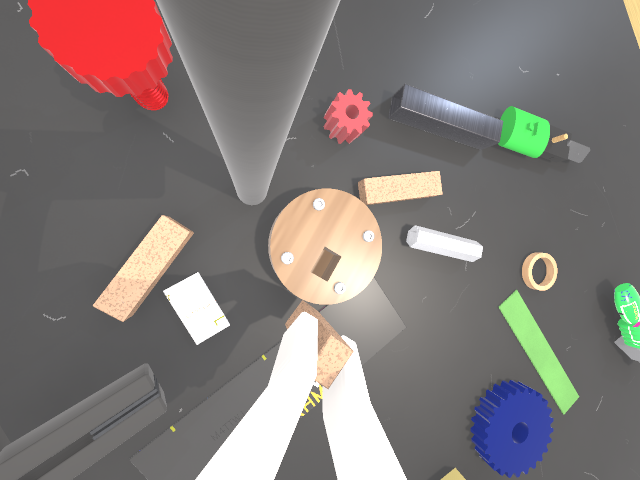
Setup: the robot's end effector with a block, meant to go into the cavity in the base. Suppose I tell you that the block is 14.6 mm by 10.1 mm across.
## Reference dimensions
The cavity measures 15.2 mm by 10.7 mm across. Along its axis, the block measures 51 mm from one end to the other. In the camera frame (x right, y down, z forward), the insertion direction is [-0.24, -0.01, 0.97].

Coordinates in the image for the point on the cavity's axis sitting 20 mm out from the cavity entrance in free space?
(338, 268)
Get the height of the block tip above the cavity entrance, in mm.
0.4 mm
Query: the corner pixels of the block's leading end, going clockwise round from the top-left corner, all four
(302, 300), (316, 311), (300, 333), (286, 323)
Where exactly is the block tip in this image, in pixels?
(301, 317)
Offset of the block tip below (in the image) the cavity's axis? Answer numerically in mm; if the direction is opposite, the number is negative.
26.5
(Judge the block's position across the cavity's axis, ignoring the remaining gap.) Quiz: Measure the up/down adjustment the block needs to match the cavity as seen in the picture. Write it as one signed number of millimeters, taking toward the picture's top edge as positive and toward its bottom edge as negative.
+26.5 mm
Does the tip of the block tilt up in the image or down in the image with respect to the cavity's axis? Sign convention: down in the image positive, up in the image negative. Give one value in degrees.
0
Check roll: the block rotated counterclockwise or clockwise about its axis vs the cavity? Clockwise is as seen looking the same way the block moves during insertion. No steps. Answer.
clockwise
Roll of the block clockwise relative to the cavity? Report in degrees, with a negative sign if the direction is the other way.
7
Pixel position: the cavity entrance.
(326, 264)
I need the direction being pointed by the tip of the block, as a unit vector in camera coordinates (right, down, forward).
[-0.25, -0.01, 0.97]
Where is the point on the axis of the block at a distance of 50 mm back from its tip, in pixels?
(329, 361)
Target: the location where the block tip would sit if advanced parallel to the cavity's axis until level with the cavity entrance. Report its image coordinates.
(301, 316)
